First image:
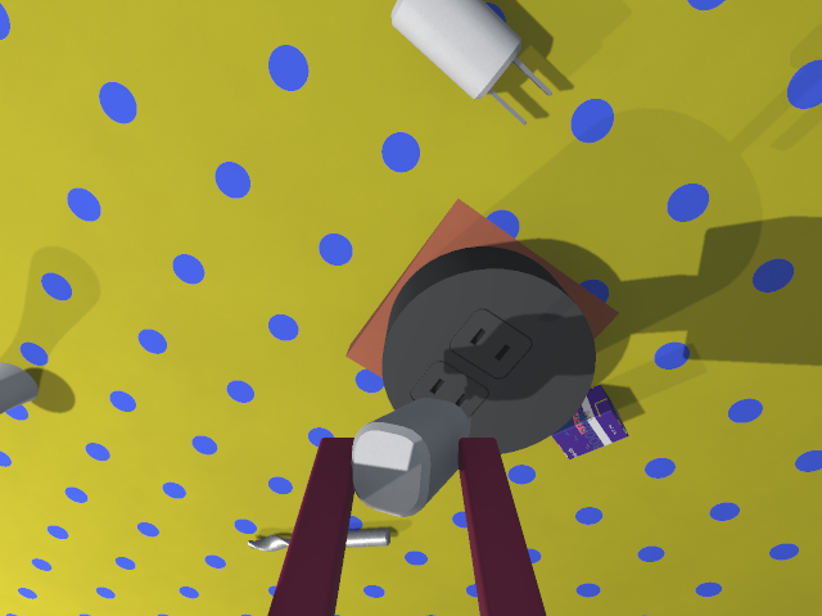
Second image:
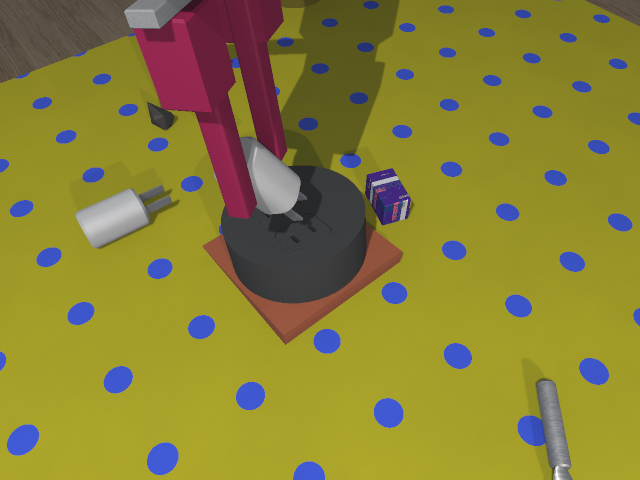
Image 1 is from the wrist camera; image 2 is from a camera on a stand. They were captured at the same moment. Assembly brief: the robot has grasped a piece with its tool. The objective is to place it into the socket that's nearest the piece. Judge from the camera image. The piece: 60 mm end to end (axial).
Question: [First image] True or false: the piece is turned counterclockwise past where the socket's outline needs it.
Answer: True
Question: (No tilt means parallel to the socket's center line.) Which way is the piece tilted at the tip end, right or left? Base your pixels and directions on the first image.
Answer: Right
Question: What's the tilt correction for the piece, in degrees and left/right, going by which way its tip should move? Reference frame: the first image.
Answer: 19° left
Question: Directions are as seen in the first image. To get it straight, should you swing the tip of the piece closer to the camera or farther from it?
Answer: closer
